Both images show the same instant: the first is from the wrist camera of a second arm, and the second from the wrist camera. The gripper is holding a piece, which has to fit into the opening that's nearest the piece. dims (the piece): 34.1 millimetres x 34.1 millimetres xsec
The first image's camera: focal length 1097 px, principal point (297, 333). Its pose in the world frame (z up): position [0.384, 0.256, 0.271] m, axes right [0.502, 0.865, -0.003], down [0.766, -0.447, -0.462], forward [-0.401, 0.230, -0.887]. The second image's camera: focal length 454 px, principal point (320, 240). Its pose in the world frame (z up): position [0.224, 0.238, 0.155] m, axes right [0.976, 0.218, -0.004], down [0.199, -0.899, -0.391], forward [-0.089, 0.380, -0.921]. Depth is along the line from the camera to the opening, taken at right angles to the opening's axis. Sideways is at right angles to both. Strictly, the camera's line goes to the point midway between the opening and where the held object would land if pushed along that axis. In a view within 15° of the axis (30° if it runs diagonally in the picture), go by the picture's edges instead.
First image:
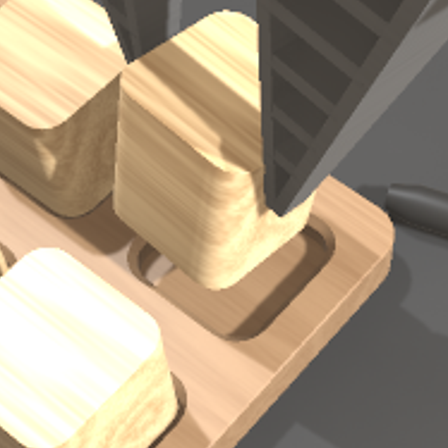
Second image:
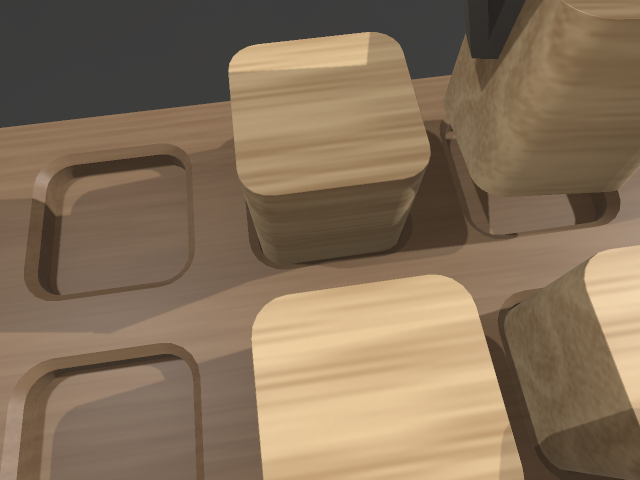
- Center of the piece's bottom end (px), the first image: (212, 209)
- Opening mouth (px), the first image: (231, 249)
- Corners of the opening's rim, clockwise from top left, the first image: (124, 259), (223, 163), (338, 239), (240, 344)
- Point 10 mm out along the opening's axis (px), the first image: (229, 225)
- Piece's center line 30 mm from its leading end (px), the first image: (228, 115)
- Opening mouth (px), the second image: (526, 162)
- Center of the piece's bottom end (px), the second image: (528, 136)
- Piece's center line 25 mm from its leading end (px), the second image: (588, 32)
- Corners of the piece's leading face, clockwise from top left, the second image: (437, 89), (569, 86), (635, 190), (478, 198)
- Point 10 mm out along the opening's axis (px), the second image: (544, 139)
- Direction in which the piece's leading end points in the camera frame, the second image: [-0.05, 0.56, 0.83]
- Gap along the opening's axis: 12.1 mm
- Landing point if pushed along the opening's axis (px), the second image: (508, 165)
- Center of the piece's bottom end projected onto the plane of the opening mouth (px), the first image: (215, 238)

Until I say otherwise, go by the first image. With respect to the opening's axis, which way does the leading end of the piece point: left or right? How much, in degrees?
Left, 11°

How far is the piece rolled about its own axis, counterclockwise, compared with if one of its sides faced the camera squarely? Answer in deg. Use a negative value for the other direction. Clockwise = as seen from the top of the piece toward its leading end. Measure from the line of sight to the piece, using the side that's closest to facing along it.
-36

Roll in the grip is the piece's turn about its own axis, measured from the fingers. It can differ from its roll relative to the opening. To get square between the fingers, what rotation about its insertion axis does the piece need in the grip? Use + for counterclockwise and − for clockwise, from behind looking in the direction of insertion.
-6°

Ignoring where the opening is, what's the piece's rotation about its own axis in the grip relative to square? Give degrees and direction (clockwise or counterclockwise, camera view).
6° counterclockwise

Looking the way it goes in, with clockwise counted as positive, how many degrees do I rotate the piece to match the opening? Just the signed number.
-3

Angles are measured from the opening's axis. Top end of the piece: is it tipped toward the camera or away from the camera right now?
away

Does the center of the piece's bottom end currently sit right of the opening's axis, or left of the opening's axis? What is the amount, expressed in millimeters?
Left, 3.3 mm

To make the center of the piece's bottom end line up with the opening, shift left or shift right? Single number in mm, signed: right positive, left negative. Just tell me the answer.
3.3

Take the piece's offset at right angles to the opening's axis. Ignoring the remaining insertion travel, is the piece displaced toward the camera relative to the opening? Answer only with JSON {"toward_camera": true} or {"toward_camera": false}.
{"toward_camera": false}

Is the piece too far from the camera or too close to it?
Too far from the camera, by 3.4 mm.
